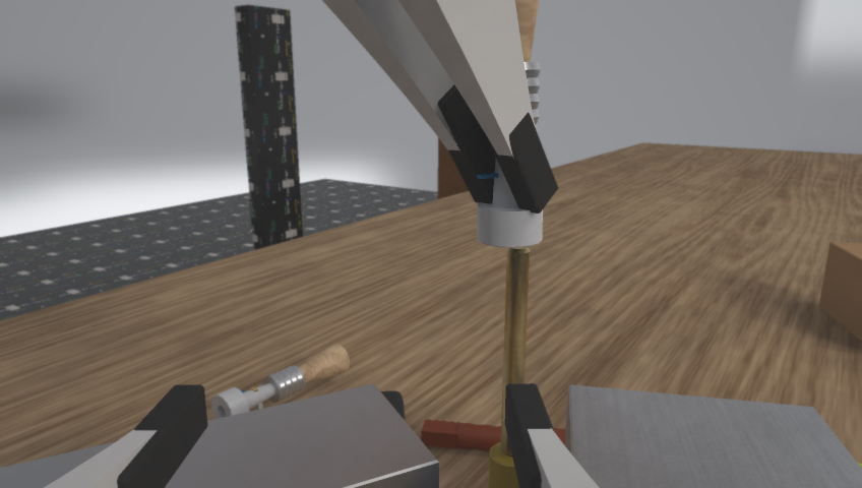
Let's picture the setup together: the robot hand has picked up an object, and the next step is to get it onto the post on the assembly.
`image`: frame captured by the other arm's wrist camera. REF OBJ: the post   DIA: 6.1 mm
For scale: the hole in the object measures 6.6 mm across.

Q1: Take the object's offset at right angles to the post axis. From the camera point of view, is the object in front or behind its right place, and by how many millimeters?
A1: In front, 3.0 mm
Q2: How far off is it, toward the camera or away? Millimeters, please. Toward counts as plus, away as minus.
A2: +3.0 mm
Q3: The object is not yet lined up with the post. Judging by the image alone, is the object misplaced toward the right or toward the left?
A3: Toward the left
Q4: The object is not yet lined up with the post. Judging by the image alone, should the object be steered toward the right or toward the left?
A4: Toward the right
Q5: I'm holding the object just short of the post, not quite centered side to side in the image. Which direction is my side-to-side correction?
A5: Rightward.
